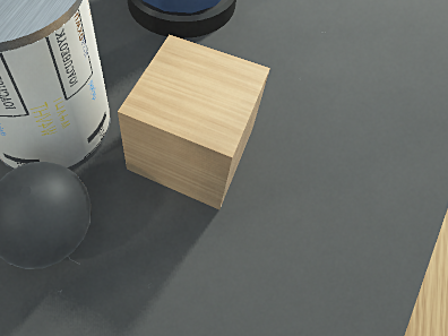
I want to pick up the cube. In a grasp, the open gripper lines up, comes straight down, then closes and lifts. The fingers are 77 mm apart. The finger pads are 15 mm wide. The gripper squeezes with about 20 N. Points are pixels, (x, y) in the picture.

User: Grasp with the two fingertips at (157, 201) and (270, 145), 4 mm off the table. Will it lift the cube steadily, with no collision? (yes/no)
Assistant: no
